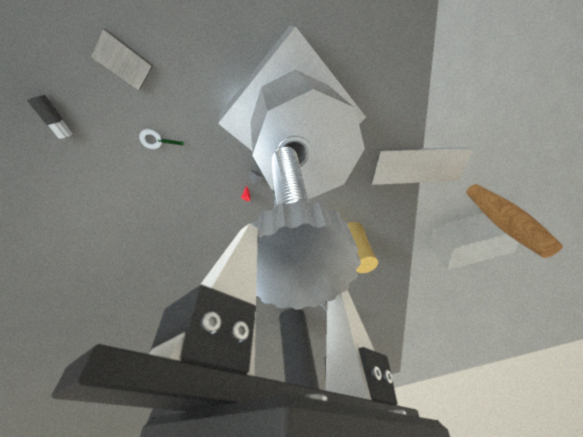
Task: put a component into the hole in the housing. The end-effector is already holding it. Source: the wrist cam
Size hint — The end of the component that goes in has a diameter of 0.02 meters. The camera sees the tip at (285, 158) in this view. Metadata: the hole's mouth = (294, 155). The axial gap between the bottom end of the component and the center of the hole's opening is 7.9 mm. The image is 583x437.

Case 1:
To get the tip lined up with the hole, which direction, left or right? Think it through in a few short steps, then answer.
Tip at (285, 158), hole at (294, 155)
Gap along the axis ≈ 7.9 mm
Pushed straight in, it lands at (283, 153)
Its miss has a component of 9.6 px left
Scale that way ≈ 1.25 px/mm
Offset = 9.6 / 1.25 = 7.7 mm
Answer: right

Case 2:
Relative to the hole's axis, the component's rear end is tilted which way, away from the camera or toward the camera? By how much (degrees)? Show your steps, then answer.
If it were straight, the component would be seen about 26° from end-on
It's seen about 22° from end-on
Its rear end leans 26 - 22 = 4° toward the camera, so its tip points away from the camera
Answer: toward, 4°

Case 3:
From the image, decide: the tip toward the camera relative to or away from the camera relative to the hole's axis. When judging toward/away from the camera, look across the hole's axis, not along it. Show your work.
Tip at (285, 158), hole at (294, 155)
Gap along the axis ≈ 7.9 mm
Pushed straight in, it lands at (283, 153)
Its miss has a component of 4.7 px toward the camera
Scale that way ≈ 1.16 px/mm
Offset = 4.7 / 1.16 = 4.1 mm
Answer: toward

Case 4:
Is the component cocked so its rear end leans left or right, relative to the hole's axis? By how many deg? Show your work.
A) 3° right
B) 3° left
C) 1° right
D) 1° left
Tip at (285, 158)
50 mm back along its center line: (289, 188)
If it were straight, that would be at (295, 192)
The difference has a component of 4.0 px left
At about 1.6 px/mm, that's 4.0 / 1.6 = 2.5 mm
Its rear end leans asin(2.5 / 50) = 3° that way, so its tip points right
Answer: B

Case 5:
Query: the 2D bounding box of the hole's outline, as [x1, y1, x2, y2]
[281, 143, 306, 166]

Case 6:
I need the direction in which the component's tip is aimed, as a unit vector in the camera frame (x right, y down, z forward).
[-0.08, -0.58, 0.81]

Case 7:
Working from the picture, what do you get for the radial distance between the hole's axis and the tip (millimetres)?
8.7 mm
